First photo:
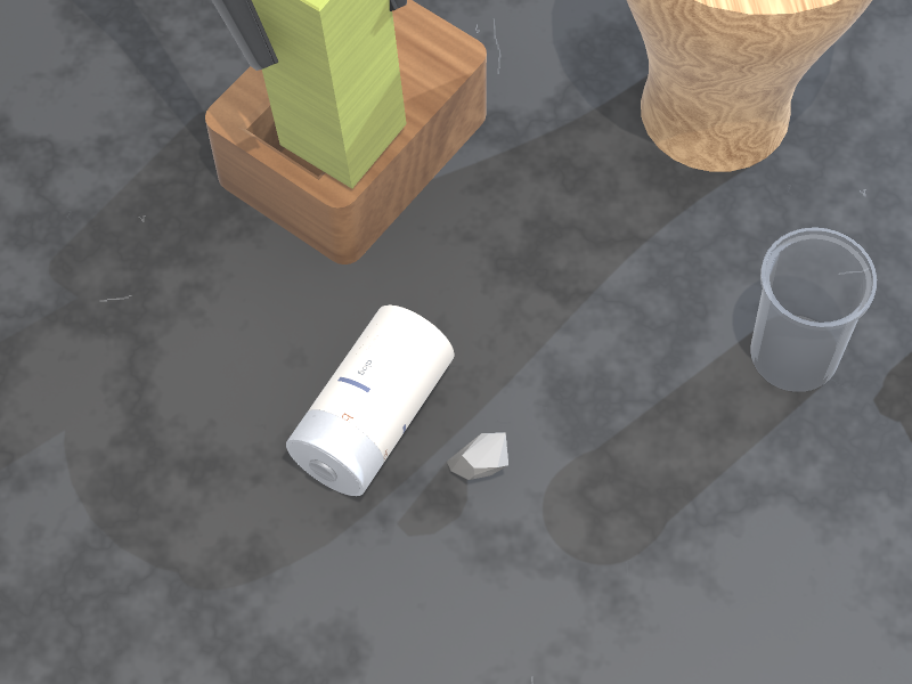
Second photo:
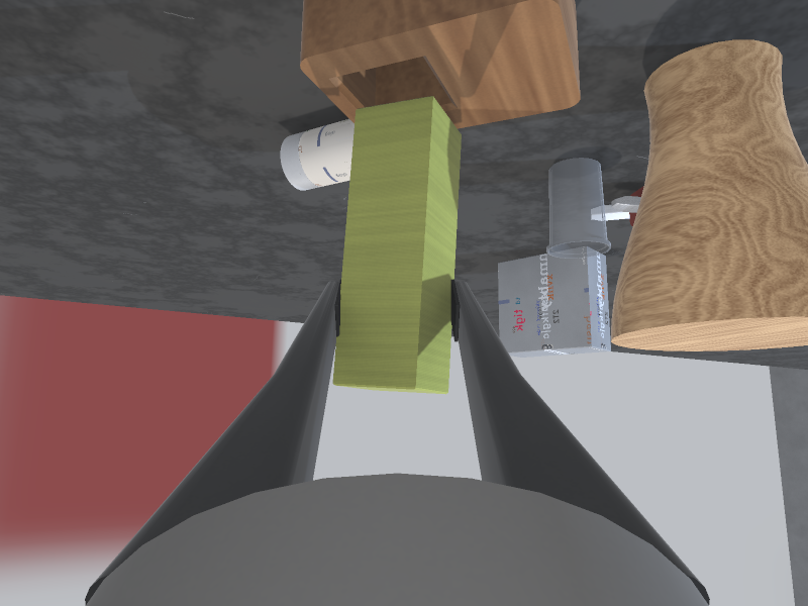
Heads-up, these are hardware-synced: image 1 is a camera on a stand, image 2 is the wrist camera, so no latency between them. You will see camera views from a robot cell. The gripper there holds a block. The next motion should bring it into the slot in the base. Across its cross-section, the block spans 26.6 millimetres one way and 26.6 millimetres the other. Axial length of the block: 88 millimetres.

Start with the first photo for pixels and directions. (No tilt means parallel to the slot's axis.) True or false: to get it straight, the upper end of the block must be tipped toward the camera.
False

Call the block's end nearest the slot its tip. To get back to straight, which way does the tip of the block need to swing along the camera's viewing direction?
Toward the camera

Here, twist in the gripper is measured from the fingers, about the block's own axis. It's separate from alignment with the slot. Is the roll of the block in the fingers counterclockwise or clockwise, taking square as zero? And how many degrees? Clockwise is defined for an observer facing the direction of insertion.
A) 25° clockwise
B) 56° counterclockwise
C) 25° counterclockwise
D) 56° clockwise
C

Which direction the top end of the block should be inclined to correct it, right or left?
It should be inclined to the right.

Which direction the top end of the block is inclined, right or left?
It is inclined to the left.

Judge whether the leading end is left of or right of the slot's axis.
right

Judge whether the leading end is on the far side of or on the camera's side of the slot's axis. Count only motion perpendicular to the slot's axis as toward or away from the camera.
camera's side

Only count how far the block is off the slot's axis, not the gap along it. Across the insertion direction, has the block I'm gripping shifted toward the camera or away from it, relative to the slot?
It has shifted toward the camera.
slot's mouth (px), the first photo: x=311, y=119
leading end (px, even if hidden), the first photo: x=343, y=135
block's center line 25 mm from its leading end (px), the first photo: x=334, y=88
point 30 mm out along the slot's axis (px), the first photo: x=303, y=58
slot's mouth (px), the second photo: x=396, y=94
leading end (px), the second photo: x=410, y=121
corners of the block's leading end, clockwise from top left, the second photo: x=358, y=108, x=432, y=95, x=459, y=132, x=391, y=142
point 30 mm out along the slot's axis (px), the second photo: x=394, y=184
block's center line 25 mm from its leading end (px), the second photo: x=405, y=192
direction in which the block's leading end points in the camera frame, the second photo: [0.07, -0.98, 0.17]
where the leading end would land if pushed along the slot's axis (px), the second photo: x=410, y=113
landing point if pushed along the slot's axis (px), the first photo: x=344, y=140

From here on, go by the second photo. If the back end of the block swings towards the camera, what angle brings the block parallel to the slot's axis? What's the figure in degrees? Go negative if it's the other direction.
1

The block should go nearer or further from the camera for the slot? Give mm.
Nearer, 11.7 mm.
